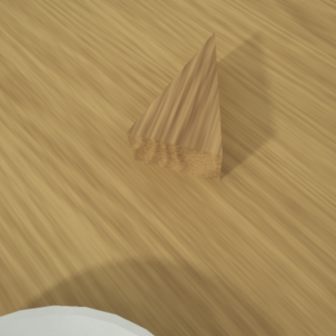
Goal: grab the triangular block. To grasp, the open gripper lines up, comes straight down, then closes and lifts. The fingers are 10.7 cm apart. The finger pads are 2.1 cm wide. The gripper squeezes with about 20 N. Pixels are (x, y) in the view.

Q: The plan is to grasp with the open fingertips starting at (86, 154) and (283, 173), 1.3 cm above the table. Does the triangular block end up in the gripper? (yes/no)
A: yes
